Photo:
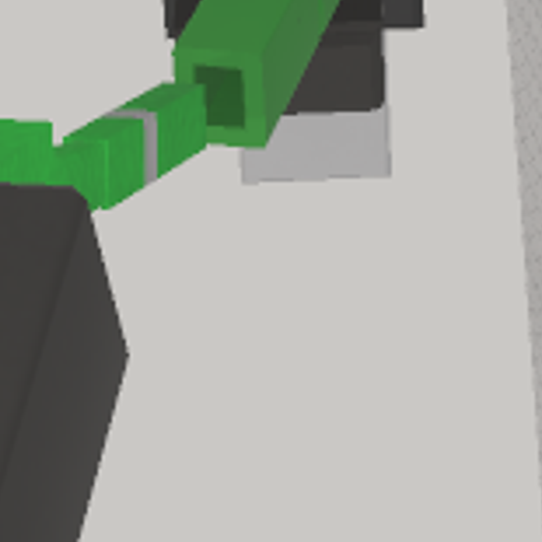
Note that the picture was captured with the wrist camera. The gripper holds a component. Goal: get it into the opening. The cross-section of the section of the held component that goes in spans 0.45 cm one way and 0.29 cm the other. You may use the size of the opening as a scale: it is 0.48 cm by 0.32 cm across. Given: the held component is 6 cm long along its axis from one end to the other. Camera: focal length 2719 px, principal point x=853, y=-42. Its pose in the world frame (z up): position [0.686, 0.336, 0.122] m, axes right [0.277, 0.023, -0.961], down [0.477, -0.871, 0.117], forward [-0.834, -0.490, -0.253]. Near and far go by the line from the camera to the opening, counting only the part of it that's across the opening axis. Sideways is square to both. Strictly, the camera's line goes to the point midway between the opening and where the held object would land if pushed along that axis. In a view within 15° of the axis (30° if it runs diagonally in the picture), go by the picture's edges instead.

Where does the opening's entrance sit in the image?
x=219, y=98

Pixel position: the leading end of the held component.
x=186, y=114

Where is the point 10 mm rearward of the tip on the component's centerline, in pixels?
x=127, y=149

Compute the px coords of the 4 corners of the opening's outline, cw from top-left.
x=194, y=66, x=240, y=70, x=244, y=130, x=198, y=125

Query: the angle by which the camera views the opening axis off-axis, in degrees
37

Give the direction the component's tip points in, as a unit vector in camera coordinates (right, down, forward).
[0.14, -0.17, 0.98]

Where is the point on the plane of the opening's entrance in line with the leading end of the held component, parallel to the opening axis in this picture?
x=196, y=96

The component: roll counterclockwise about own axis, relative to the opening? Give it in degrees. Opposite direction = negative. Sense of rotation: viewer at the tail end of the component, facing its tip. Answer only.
+4

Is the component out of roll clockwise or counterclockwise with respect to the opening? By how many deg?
4 degrees counterclockwise

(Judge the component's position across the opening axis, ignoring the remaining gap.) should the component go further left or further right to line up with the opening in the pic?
further right

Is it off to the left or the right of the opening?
left

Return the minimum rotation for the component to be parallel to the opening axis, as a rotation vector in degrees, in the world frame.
[7, 4, -18]

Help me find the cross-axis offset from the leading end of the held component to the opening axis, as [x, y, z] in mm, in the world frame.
[0.6, -0.1, -1.5]

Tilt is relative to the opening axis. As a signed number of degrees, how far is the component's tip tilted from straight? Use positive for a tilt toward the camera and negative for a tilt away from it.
-15°

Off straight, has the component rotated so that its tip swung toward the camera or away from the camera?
Away from the camera

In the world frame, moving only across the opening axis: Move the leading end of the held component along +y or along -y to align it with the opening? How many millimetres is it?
0 mm

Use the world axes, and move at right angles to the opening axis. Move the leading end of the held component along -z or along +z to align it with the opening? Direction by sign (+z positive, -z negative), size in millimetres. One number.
-2
